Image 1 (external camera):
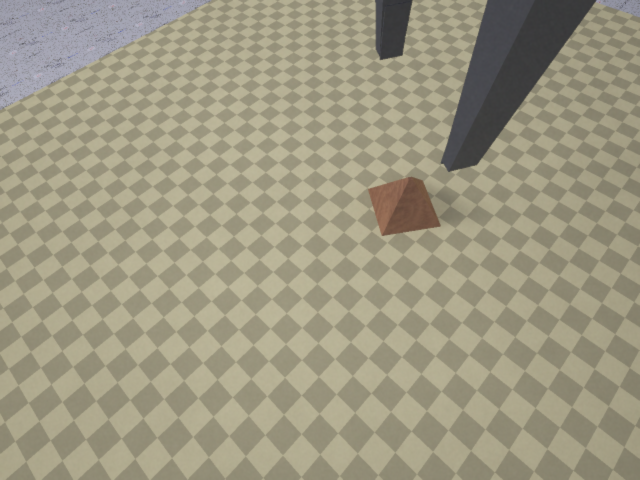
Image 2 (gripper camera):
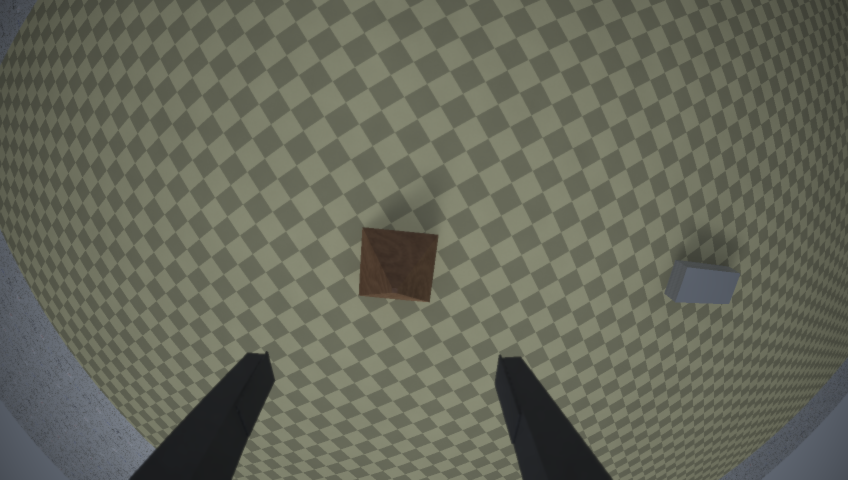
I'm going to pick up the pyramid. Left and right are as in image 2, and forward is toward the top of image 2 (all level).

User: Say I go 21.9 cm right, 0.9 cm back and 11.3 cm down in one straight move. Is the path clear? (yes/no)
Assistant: no
